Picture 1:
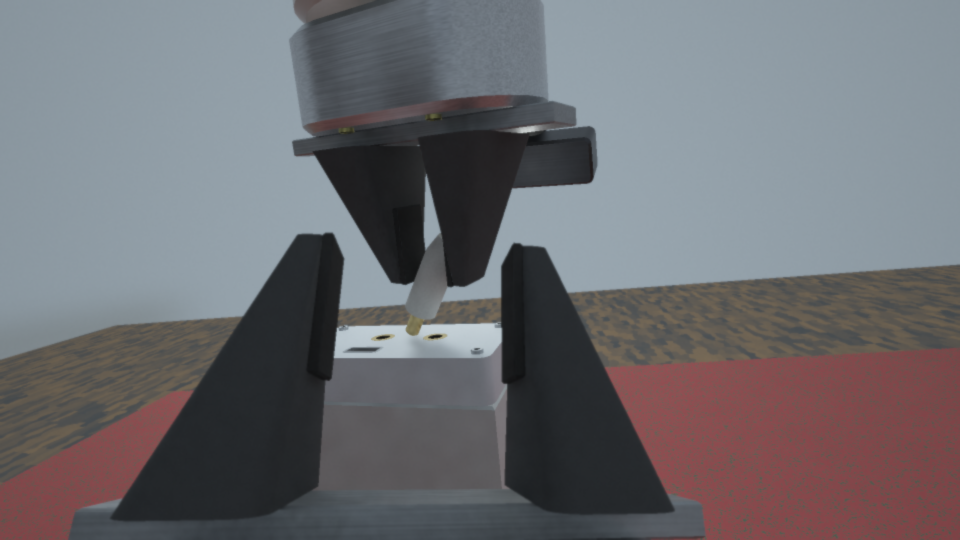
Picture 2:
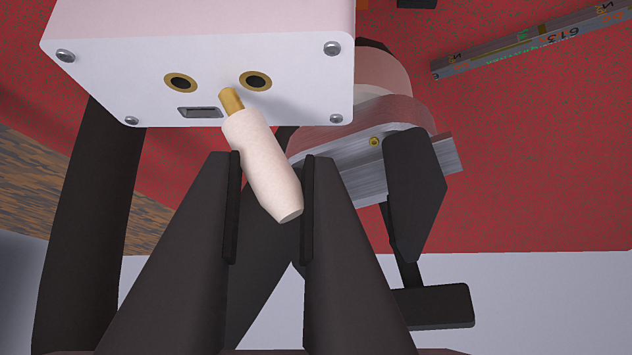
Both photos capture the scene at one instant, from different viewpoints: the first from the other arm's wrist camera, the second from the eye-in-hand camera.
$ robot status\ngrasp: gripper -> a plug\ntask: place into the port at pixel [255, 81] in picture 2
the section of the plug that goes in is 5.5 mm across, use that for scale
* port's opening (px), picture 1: (435,336)
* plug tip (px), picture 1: (411,332)
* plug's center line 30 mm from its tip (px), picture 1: (437,267)
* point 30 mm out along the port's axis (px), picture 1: (427,260)
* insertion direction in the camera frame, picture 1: [0.09, 0.99, 0.13]
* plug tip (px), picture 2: (225,91)
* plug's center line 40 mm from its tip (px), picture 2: (288,207)
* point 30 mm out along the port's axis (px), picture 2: (243,176)
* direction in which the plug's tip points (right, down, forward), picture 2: [-0.48, -0.84, 0.25]
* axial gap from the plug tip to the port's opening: 2 mm
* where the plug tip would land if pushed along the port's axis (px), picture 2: (226,85)
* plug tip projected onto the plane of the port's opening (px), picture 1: (412,338)
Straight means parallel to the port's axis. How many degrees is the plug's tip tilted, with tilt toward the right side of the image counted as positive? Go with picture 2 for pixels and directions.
-31.4°
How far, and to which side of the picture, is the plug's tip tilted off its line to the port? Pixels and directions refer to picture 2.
31.4° to the left
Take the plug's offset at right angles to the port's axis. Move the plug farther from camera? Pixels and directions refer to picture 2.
No
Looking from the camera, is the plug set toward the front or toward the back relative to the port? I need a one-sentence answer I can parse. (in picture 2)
It is set toward the back.
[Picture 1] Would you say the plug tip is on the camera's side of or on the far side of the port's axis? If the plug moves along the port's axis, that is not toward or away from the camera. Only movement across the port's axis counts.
far side
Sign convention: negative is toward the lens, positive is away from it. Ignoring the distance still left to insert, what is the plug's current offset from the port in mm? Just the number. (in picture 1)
2
